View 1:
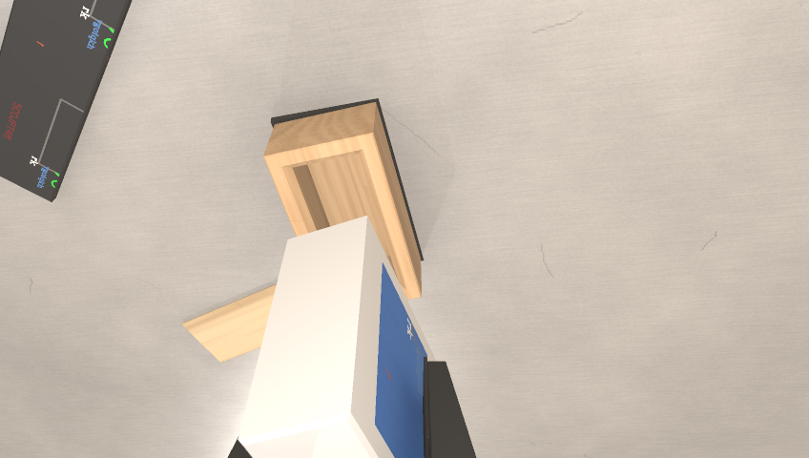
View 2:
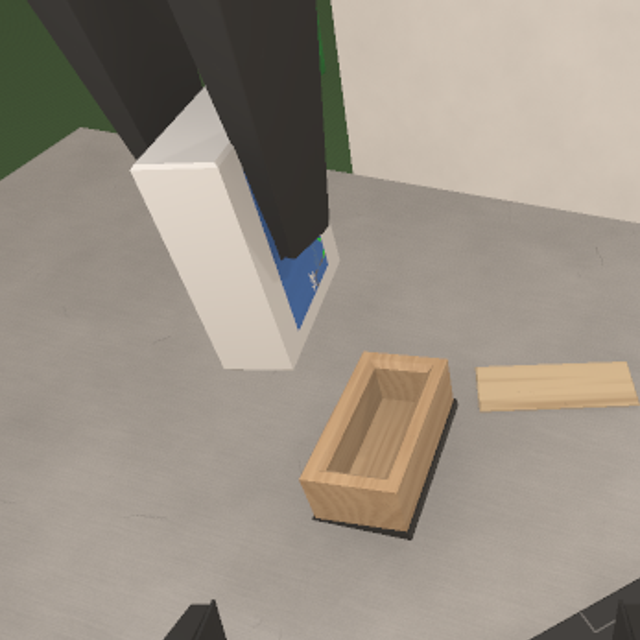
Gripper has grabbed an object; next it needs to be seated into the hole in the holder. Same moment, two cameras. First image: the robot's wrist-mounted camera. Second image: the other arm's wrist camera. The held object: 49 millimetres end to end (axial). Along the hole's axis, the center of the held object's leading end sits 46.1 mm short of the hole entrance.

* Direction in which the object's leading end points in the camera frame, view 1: [0.00, -0.57, 0.82]
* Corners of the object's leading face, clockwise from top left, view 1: (293, 239), (365, 217), (434, 362), (371, 378)

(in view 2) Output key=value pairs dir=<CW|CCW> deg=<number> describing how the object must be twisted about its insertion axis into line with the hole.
dir=CW deg=6

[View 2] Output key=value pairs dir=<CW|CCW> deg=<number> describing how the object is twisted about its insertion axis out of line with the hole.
dir=CCW deg=6
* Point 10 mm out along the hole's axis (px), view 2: (371, 390)
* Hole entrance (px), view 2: (378, 414)
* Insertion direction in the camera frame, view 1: [0.00, -0.57, 0.82]
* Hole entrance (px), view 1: (348, 232)
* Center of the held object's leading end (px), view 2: (287, 312)
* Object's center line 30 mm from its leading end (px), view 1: (361, 419)
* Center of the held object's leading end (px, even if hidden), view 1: (368, 305)

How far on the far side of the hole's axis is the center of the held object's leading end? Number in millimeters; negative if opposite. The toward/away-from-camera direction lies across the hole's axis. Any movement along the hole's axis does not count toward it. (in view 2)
-3.9

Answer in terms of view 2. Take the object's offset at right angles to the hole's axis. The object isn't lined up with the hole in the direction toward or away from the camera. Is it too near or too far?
Too near
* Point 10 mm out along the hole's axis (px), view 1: (345, 254)

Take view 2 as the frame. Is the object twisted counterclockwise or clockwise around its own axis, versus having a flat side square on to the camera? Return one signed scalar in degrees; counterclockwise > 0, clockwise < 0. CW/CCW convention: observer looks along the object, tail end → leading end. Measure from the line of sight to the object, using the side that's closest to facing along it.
-28
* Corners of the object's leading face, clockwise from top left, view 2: (283, 264), (337, 264), (292, 370), (229, 369)

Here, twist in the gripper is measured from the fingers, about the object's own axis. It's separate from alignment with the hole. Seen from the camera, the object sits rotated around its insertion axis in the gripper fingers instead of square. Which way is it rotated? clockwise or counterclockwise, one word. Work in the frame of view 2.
counterclockwise
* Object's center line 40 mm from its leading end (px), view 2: (231, 154)
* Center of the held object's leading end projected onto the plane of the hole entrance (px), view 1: (376, 191)

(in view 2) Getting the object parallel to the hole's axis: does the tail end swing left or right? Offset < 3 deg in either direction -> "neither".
neither
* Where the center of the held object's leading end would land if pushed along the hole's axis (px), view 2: (331, 437)

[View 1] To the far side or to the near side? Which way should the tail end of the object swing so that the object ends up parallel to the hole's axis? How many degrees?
0 deg
